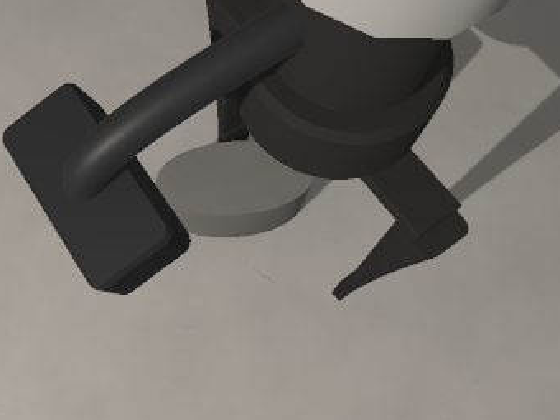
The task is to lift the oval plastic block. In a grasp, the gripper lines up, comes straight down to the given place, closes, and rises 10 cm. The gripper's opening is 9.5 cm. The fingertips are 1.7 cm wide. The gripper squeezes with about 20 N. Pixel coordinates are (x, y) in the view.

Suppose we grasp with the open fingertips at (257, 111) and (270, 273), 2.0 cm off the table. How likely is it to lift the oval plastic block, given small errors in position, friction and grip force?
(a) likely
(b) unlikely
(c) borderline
a
